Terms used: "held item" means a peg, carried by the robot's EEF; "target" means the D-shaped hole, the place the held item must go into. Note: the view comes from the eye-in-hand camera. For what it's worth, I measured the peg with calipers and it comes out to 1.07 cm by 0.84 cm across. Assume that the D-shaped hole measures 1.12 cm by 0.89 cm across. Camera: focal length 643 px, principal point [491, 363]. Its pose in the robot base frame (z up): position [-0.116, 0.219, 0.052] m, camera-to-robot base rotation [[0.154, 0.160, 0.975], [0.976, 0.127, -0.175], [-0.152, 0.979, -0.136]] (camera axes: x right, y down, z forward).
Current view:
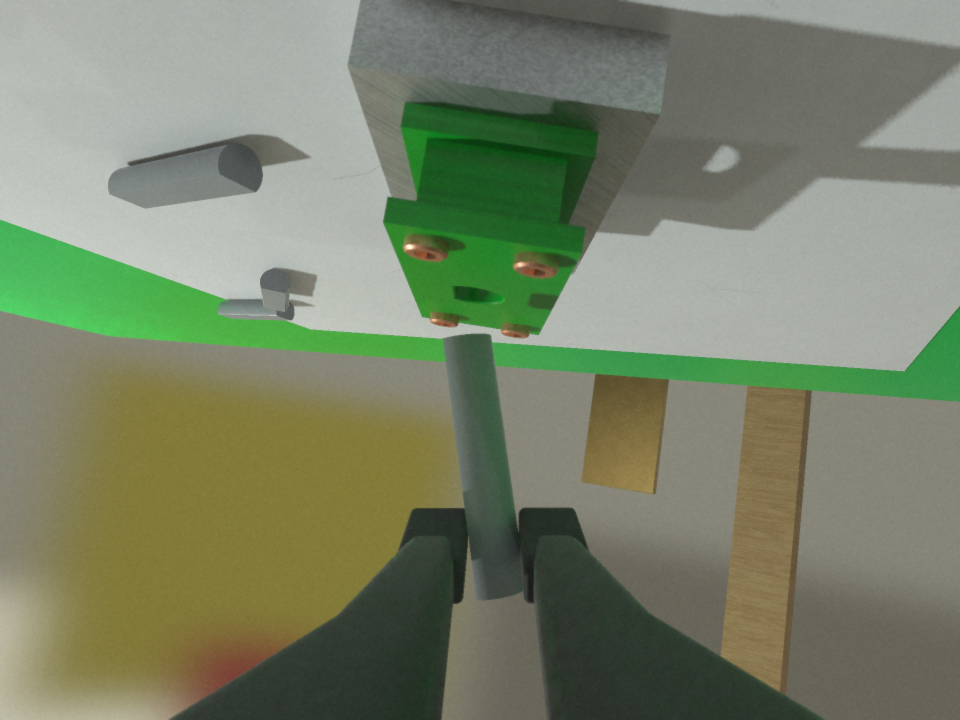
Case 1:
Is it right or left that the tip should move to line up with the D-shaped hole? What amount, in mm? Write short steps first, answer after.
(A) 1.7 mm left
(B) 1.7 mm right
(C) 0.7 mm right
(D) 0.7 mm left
Tip at [461, 339], D-shaped hole at [472, 295]
Gap along the axis ≈ 8.4 mm
Pushed straight in, it lands at [468, 294]
Its miss has a component of 4.0 px left
Scale that way ≈ 5.51 px/mm
Offset = 4.0 / 5.51 = 0.7 mm
Answer: C
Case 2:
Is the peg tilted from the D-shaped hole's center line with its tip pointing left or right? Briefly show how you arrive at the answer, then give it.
Tip at [461, 339]
30 mm back along its center line: [483, 508]
If it were straight, that would be at [434, 508]
The difference has a component of 49.1 px right
At about 5.75 px/mm, that's 49.1 / 5.75 = 8.5 mm
Its rear end leans asin(8.5 / 30) = 16° that way, so its tip points left
Answer: Left
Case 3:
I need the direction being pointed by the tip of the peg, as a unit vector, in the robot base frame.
[-0.06, -0.28, -0.96]
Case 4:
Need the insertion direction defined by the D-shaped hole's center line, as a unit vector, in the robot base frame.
[0.00, 0.00, -1.00]
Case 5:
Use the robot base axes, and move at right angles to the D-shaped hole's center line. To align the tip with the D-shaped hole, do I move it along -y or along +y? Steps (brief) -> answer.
Move right ≈ 0.7 mm, along [0.22, 0.97, 0.00]
Move to the far side ≈ 0.0 mm, along [0.97, -0.22, 0.00]
y: 0.7 × 0.97 + 0.0 × -0.22 = 0.7 mm
Answer: +y
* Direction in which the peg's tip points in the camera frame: [-0.14, -0.98, 0.12]
